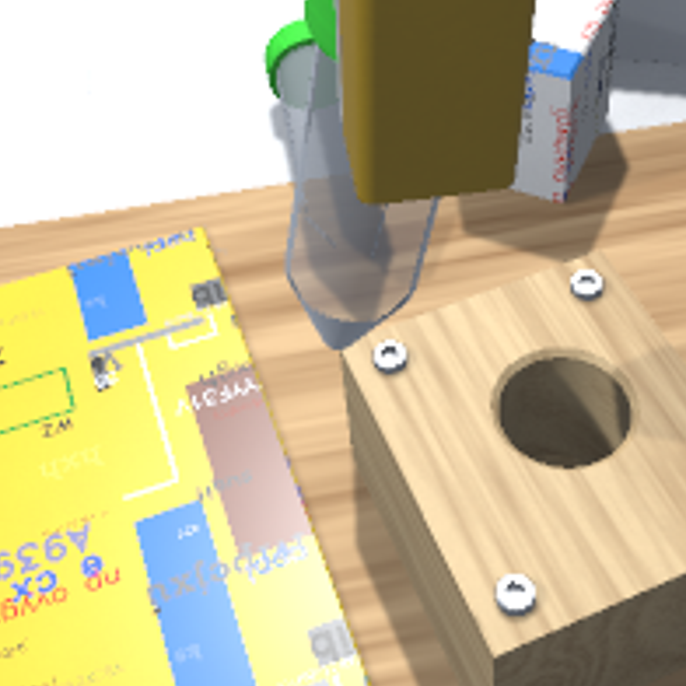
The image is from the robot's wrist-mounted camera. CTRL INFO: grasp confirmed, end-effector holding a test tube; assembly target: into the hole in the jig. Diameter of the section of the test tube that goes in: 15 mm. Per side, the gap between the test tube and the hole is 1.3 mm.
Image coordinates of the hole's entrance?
[564, 406]
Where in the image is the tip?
[337, 337]
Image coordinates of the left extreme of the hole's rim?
[498, 407]
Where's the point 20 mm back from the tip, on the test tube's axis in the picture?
[359, 228]
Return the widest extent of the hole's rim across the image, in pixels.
135 px
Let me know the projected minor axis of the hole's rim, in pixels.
110 px
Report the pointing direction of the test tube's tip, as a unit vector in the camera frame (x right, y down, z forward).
[-0.15, 0.69, 0.71]
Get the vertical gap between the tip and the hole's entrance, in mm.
23 mm
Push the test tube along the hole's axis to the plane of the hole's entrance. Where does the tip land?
[351, 448]
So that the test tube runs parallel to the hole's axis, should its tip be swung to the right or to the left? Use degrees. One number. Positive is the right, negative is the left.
11.3
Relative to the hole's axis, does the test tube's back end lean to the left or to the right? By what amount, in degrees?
right, 11.3°
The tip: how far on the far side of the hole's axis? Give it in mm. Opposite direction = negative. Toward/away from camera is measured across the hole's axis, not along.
-6
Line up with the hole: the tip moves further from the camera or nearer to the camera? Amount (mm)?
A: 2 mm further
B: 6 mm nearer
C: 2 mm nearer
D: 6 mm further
D
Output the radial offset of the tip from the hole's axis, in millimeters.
29 mm
